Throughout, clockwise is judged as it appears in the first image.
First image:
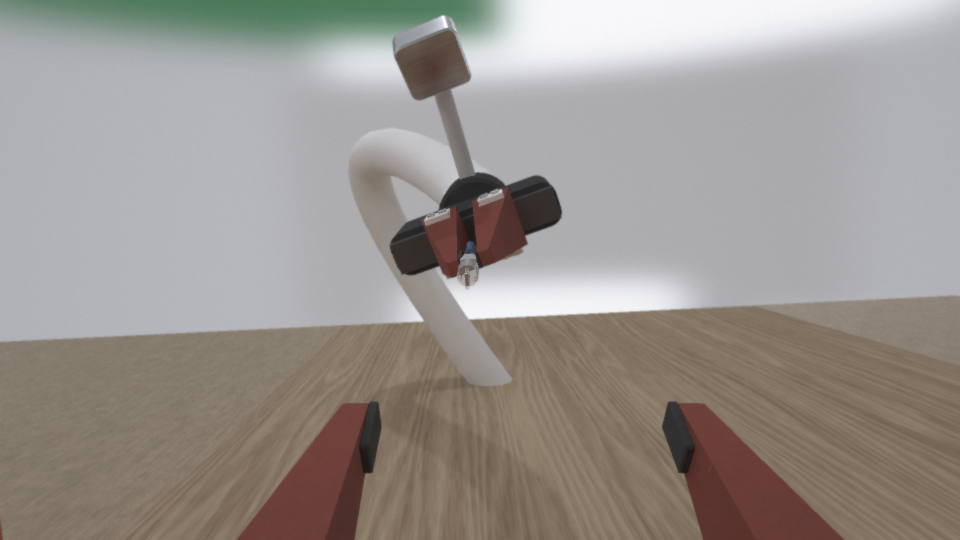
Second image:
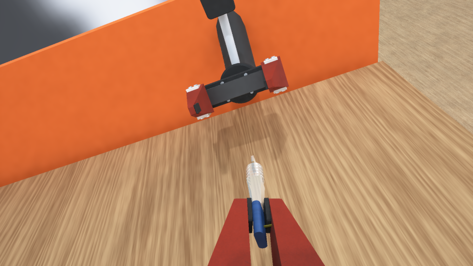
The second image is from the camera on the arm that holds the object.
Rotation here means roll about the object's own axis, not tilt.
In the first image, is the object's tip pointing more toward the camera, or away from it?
Toward

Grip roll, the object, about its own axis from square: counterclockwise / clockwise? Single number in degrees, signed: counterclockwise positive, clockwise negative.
-17
